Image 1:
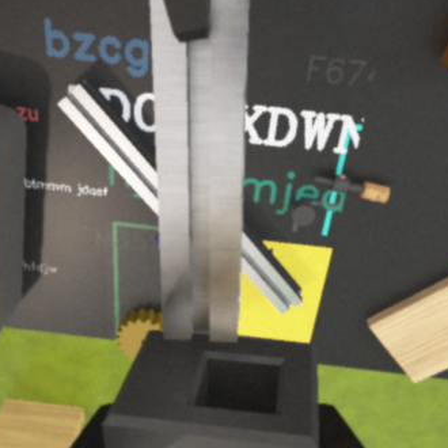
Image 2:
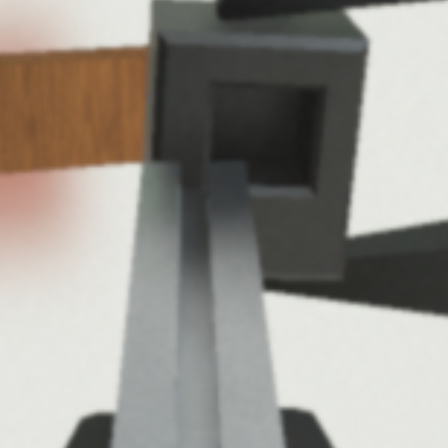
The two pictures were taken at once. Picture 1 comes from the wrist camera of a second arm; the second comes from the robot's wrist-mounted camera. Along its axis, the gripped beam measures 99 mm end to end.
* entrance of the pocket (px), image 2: (263, 140)
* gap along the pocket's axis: 0.82 cm
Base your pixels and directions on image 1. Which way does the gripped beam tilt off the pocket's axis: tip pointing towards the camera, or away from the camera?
towards
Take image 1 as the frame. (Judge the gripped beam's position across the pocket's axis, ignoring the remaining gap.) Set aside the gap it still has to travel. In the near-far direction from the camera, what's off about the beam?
It's too far from the camera.
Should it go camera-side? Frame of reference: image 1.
Yes.
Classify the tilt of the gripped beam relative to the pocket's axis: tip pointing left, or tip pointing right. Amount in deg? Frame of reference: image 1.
0 deg
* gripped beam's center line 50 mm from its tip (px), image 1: (203, 144)
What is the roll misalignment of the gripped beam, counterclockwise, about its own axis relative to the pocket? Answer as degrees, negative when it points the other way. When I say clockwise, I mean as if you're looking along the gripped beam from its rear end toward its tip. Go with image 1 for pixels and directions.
+4
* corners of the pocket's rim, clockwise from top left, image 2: (215, 88), (319, 92), (309, 190), (208, 187)
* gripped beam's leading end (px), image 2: (194, 210)
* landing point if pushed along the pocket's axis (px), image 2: (191, 194)
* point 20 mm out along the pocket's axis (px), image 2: (278, 176)
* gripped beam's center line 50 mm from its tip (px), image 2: (196, 336)
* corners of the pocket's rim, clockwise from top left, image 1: (207, 354), (280, 361), (275, 410), (193, 401)
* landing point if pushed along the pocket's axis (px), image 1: (204, 346)
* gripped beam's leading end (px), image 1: (203, 323)
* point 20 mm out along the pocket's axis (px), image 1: (241, 316)
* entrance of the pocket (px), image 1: (239, 380)
